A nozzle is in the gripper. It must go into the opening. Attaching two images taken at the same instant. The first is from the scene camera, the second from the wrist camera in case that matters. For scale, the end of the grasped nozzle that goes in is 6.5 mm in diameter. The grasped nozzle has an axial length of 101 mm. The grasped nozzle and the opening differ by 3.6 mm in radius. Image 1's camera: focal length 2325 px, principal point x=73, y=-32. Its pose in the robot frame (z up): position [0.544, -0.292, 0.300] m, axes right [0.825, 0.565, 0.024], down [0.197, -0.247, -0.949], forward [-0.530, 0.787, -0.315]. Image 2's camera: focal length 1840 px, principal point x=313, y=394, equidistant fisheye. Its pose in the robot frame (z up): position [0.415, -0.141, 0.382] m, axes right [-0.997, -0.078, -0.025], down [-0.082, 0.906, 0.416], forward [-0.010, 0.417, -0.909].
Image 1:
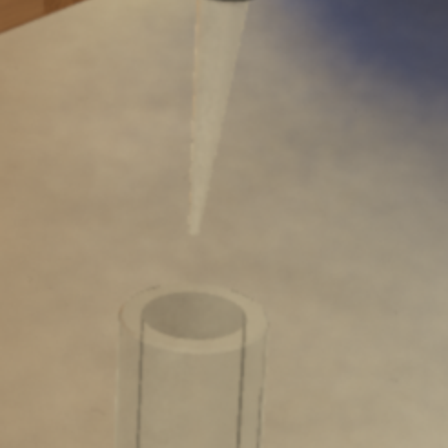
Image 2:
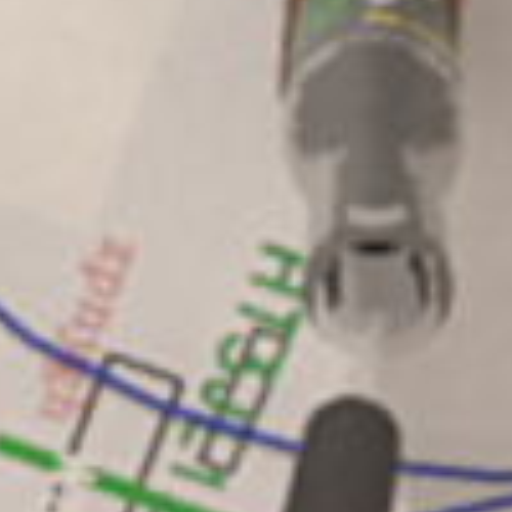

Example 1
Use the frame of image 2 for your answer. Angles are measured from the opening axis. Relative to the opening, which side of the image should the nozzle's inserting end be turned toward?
Left
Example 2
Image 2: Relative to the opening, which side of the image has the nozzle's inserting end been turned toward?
Right
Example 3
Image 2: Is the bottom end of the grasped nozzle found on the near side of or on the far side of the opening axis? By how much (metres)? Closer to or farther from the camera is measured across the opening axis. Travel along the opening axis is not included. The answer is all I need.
0.001 m to the near side
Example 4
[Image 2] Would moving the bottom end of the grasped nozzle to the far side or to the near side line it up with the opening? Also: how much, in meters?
0.001 m to the far side
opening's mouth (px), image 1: x=193, y=315
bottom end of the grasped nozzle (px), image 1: x=193, y=232
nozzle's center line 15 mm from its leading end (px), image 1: x=206, y=125
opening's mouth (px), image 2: x=377, y=290
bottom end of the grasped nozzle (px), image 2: x=377, y=317
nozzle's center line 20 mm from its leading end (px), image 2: x=363, y=384
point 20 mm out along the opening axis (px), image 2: x=378, y=352
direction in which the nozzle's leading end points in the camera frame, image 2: [0.11, -0.41, 0.90]
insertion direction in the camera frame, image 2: [0.03, -0.42, 0.91]
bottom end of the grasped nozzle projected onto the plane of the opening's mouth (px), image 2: x=376, y=280
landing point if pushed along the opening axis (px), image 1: x=189, y=319
